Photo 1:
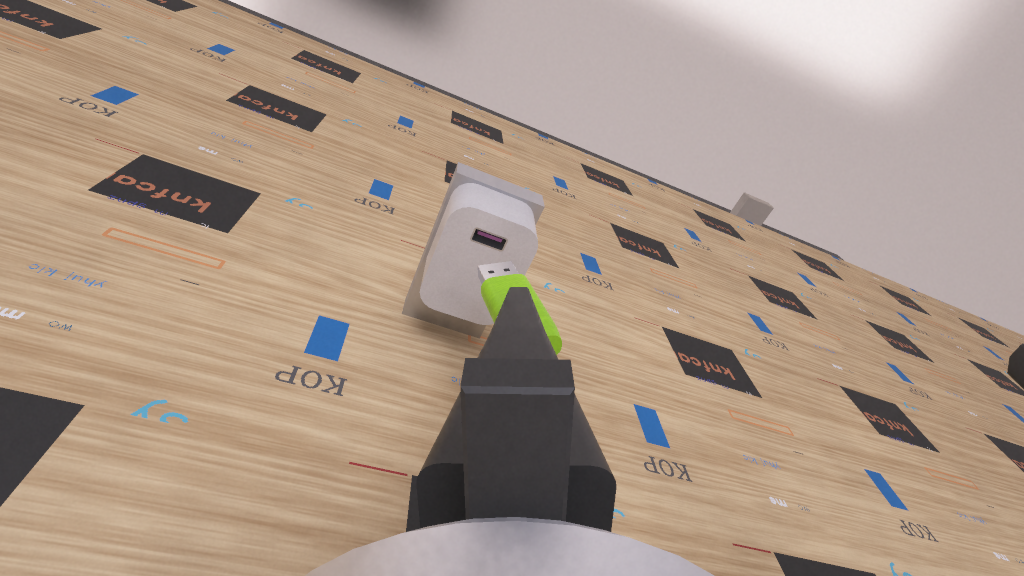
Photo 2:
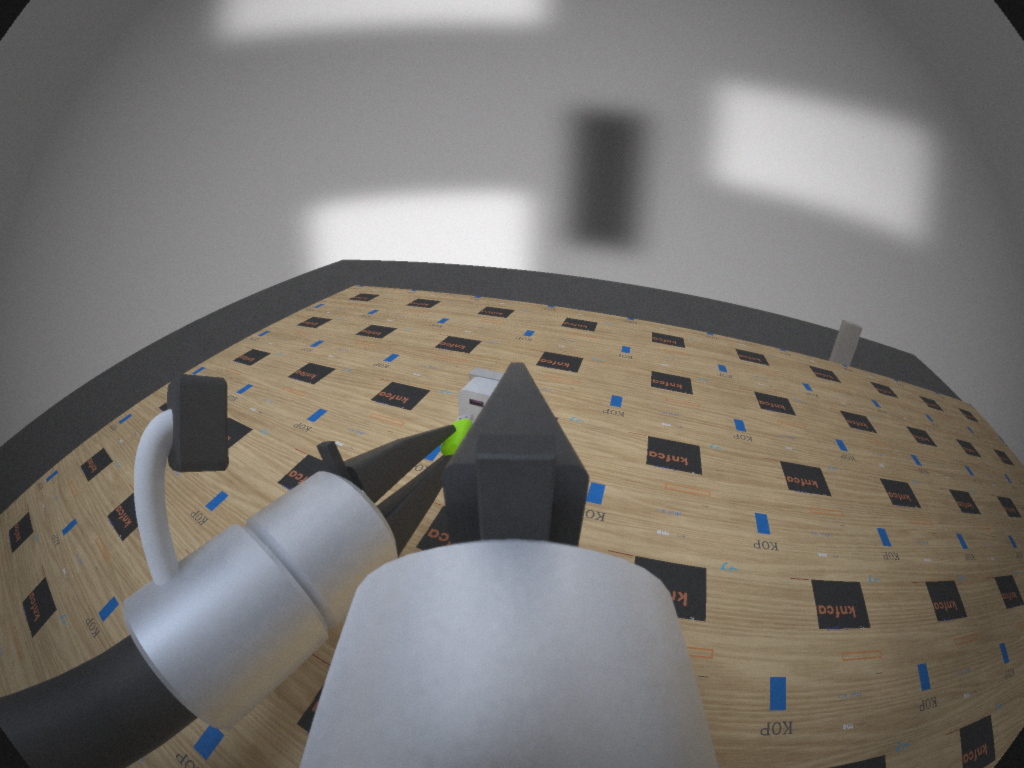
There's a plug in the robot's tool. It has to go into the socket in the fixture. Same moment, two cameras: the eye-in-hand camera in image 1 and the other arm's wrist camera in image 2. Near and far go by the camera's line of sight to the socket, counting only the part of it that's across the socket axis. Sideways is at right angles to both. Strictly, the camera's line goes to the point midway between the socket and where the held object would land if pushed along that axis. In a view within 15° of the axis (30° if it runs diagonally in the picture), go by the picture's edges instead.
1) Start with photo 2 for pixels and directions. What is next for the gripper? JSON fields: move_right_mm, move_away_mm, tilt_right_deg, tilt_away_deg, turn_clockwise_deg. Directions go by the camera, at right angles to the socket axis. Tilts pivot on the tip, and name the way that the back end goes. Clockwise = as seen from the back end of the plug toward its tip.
{"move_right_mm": -1.1, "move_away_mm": 1.6, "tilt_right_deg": -7, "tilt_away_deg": 12, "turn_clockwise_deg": 23}

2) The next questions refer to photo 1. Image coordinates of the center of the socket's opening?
(489, 239)

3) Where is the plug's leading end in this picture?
(494, 268)

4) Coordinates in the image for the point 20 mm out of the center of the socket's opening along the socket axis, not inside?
(488, 266)

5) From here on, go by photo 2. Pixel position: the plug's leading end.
(466, 416)

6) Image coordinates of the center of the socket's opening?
(476, 403)

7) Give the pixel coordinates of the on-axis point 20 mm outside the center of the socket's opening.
(465, 415)

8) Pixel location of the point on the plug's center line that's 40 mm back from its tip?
(452, 444)

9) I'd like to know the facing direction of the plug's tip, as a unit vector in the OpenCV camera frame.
[0.14, -0.40, 0.90]

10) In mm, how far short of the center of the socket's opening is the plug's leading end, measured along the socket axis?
21.8 mm

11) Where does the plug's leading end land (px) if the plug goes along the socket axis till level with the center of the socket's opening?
(478, 402)

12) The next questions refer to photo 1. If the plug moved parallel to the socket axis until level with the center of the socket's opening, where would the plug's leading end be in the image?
(494, 239)

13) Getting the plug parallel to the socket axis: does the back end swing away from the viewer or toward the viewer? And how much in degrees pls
0°
